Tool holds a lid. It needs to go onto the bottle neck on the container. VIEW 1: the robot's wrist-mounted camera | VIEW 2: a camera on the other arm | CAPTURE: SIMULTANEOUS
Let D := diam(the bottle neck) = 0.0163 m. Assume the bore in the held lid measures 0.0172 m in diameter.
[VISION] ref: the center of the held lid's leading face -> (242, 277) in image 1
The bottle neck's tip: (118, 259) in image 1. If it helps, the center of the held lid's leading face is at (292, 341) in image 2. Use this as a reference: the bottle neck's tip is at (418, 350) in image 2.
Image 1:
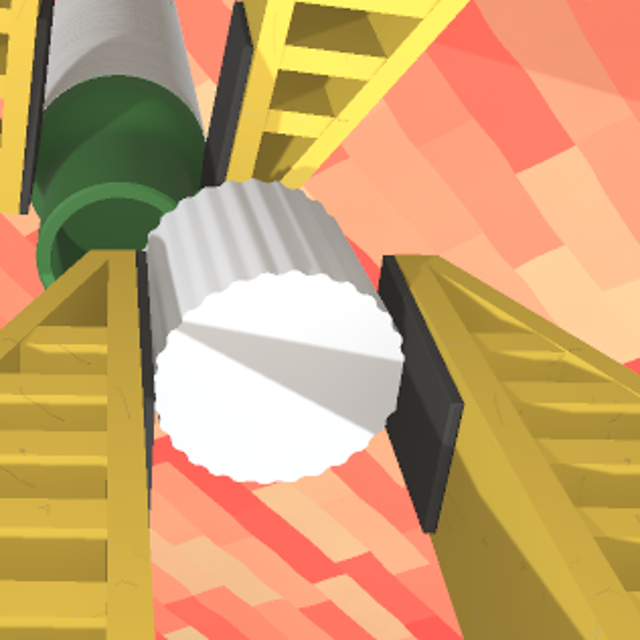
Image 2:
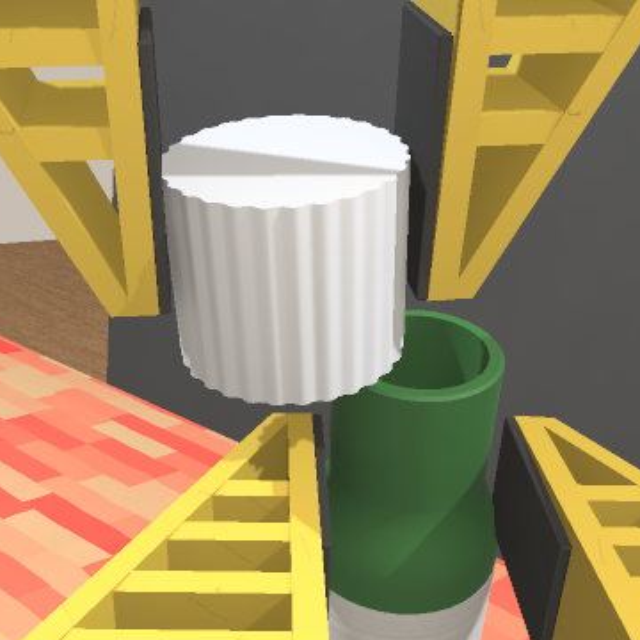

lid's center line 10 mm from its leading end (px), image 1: (261, 332)
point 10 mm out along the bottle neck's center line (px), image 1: (119, 311)
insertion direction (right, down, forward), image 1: [0.01, -0.45, 0.89]
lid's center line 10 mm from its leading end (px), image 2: (287, 244)
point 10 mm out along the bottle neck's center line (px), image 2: (429, 254)
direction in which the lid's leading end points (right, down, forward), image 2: [0.05, 0.80, 0.60]
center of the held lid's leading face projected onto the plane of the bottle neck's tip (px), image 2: (291, 350)
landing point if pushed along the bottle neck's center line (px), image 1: (241, 272)
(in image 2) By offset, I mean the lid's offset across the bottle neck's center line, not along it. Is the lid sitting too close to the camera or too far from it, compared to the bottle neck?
Too close
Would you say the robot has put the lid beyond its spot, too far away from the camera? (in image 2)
No
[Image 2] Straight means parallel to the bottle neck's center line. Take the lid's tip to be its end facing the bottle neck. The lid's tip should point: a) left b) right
a
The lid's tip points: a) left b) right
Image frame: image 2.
b
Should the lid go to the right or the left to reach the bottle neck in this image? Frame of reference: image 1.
The left
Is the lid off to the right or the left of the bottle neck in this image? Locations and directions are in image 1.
The right
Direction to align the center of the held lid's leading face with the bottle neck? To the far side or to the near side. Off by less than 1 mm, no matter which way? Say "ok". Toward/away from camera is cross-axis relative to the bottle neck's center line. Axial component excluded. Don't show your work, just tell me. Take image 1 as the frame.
near side
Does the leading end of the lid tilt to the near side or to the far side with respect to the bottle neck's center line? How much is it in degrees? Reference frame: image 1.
1° to the near side
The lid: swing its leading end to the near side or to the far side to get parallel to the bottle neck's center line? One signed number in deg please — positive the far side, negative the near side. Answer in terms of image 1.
1
